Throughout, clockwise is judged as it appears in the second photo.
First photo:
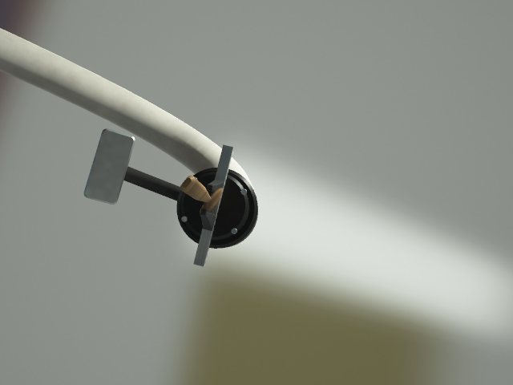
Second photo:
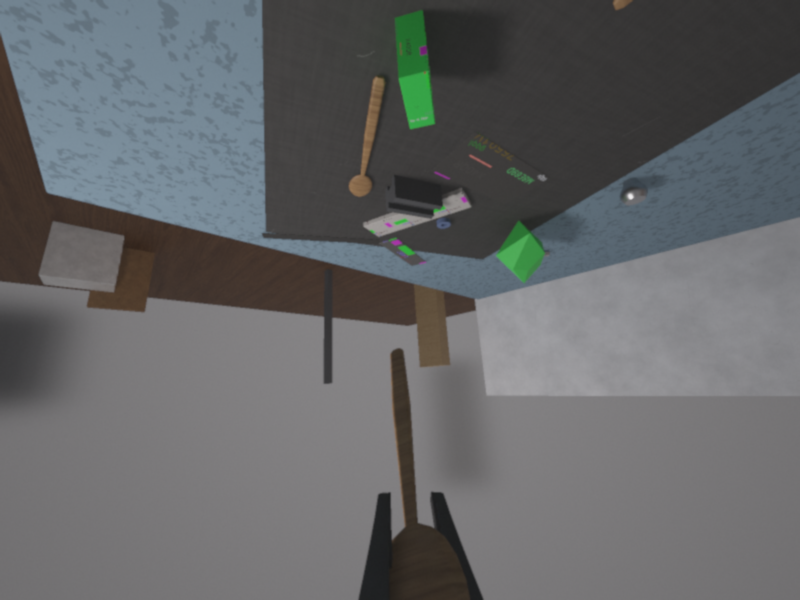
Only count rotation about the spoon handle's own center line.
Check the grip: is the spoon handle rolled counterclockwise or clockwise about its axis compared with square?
Counterclockwise

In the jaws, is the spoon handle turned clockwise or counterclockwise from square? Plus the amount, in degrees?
Counterclockwise, 26 deg
